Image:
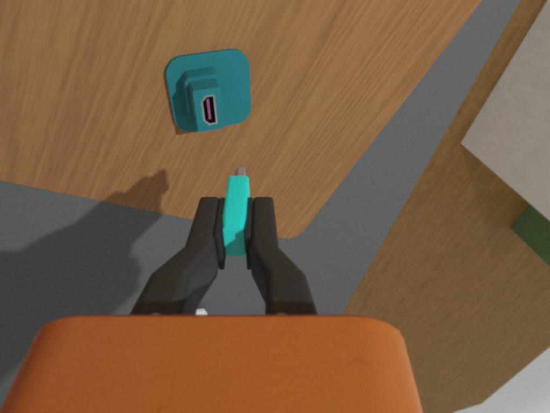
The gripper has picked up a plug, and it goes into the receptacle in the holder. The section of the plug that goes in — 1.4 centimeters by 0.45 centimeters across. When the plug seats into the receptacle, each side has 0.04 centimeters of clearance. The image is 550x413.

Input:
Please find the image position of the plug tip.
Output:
[240, 179]
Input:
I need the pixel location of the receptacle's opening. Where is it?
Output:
[209, 110]
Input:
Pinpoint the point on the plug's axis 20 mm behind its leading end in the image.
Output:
[237, 209]
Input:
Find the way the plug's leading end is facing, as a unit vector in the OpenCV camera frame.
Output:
[0.00, -0.67, 0.74]
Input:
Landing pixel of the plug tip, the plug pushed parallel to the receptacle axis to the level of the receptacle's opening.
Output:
[218, 127]
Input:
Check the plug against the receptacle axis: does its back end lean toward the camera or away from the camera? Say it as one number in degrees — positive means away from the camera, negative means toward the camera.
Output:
-7
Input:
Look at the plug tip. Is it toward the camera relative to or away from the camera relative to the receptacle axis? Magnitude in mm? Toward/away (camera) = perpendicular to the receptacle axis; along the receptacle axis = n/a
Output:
11.4 mm away
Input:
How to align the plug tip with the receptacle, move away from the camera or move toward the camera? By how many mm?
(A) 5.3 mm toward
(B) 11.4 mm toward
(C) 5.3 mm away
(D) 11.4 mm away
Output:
B
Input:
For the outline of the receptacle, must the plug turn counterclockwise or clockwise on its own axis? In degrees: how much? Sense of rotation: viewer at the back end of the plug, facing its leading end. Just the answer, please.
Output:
0°
